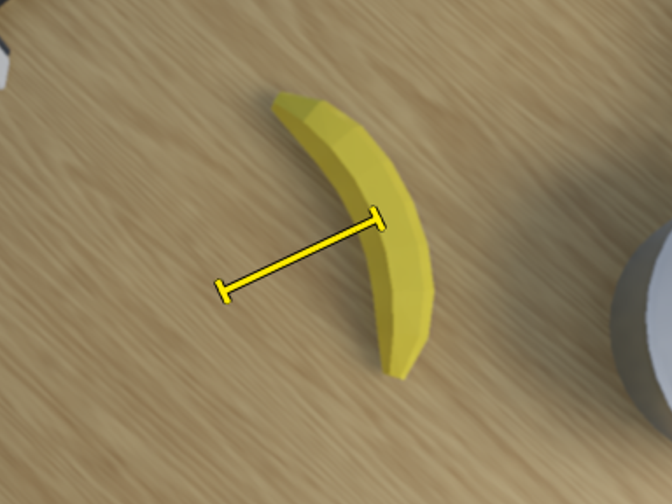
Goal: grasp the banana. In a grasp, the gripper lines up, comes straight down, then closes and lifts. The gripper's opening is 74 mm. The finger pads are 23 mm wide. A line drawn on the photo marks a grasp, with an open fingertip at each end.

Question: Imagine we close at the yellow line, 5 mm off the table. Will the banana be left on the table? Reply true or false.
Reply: true
